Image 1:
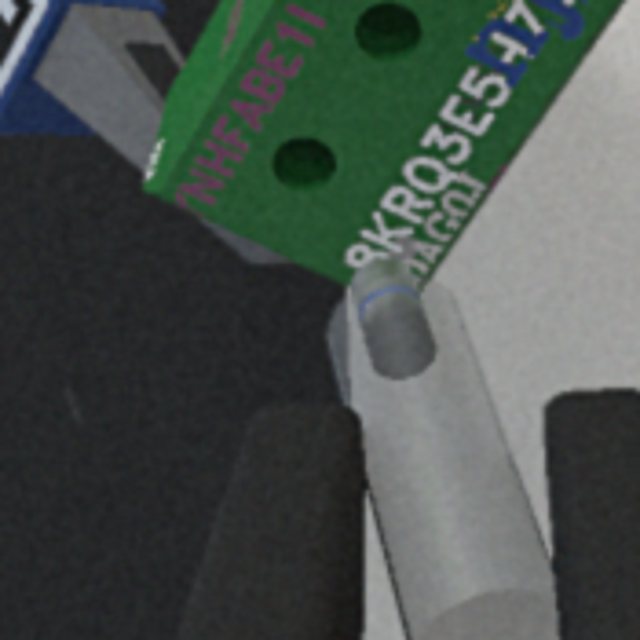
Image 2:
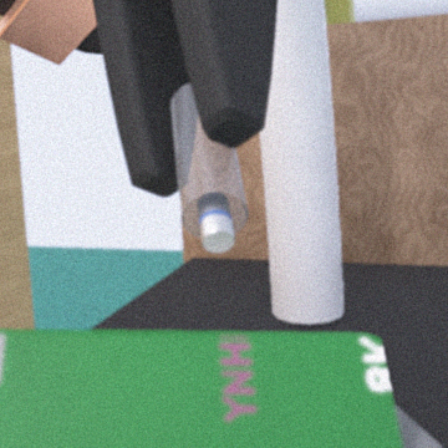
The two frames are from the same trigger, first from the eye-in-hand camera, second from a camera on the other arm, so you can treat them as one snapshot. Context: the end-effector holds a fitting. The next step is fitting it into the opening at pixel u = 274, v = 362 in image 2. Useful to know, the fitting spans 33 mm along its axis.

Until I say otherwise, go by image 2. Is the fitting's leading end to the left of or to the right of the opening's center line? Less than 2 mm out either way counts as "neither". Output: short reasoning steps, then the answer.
Leading end at [218, 242], opening at [274, 362]
Gap along the axis ≈ 19.4 mm
Pushed straight in, it lands at [228, 376]
Its miss has a component of 46.5 px left
Scale that way ≈ 8.16 px/mm
Offset = 46.5 / 8.16 = 5.7 mm
So: Left

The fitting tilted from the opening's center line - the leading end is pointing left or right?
Right

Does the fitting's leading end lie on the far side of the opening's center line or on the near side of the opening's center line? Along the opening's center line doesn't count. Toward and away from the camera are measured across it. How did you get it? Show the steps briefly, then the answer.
Image 2: leading end at [218, 242], opening at [274, 362]
Image 1: leading end at [381, 281], opening at [304, 164]
Let g be the gap along the axis, d the offset away from image 2's camera, and s the offset to the right in image 2
s ≈ -5.7 mm
In image 2 it looks 16.8 mm out along the axis: 0.94 g - 0.35 d - 0.01 s = 16.8
In image 1 it looks 6.6 mm across the axis (right is positive): 0.83 d - 0.55 s = 6.6
Solving: g = 19.4 mm, d = 4.2 mm
So: Far side

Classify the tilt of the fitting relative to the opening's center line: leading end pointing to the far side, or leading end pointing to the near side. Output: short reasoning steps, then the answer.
Leading end at [218, 242]
20 mm back along its center line: [205, 152]
If it were straight, that would be at [209, 130]
The difference has a component of 18.1 px to the far side
At about 3.76 px/mm, that's 18.1 / 3.76 = 4.8 mm
Its tail end leans asin(4.8 / 20) = 14° that way, so its leading end points to the near side
So: Near side

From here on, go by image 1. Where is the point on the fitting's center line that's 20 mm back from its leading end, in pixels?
[442, 481]

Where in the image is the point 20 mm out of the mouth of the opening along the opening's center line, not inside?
[288, 303]

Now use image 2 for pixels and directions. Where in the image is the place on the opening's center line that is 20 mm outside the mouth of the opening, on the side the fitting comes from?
[257, 220]

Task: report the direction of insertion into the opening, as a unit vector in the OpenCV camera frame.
[0.00, 0.81, -0.59]

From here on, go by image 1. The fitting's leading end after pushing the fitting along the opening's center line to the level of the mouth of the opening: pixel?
[385, 148]

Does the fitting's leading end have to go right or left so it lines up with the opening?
Left

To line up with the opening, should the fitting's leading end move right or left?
Left
